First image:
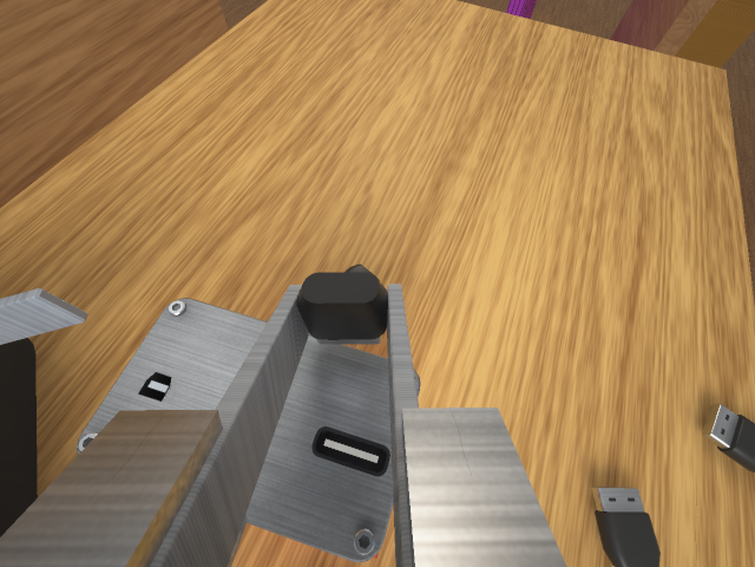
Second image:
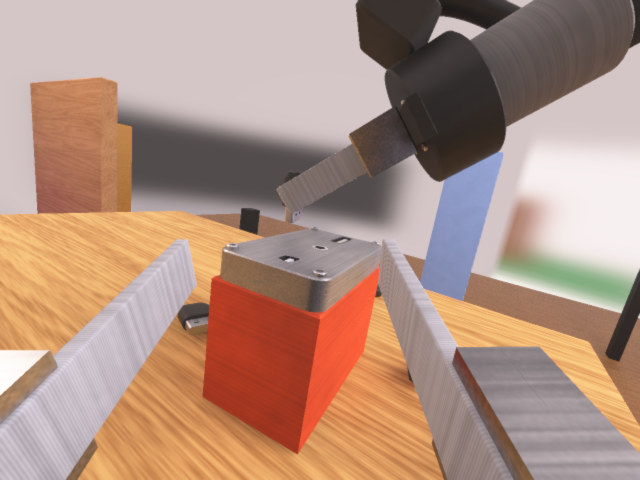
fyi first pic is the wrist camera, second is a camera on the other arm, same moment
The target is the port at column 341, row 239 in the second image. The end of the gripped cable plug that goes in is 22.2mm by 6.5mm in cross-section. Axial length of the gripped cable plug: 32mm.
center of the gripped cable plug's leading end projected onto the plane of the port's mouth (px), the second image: (291, 231)
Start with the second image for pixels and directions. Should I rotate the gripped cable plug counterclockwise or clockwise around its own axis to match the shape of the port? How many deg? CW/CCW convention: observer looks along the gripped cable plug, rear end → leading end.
17° clockwise
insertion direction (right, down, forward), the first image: [-0.05, 0.46, 0.88]
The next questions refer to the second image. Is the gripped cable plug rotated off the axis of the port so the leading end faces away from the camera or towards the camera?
away
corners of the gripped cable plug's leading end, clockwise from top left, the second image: (283, 222), (292, 217), (301, 218), (293, 223)
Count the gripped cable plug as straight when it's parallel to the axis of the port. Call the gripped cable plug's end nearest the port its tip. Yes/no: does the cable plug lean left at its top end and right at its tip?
yes
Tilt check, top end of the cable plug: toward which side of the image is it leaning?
Left
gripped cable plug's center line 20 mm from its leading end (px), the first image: (344, 308)
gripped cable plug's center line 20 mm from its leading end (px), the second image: (294, 190)
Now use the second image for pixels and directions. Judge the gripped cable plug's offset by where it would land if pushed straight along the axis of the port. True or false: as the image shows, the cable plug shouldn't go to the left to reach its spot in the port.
True
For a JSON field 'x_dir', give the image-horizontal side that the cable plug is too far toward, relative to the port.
left
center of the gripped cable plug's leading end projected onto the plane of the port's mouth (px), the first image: (351, 342)
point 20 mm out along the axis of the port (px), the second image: (346, 210)
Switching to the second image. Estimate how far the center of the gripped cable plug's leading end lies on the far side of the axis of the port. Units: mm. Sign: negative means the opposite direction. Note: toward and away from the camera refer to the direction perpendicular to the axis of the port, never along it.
4
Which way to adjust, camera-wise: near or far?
Near.
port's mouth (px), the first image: (351, 450)
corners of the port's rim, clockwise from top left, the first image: (321, 428), (388, 450), (382, 474), (313, 451)
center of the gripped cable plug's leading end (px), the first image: (350, 335)
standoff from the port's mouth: 8 mm
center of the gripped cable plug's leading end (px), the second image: (292, 220)
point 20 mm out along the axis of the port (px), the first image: (347, 449)
